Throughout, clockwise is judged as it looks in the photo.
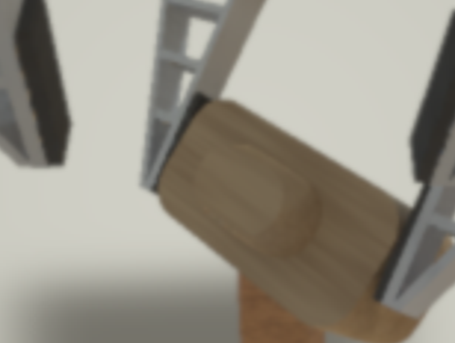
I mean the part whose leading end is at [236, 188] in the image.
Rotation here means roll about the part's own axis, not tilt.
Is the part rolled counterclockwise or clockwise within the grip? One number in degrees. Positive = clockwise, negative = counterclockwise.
8.9
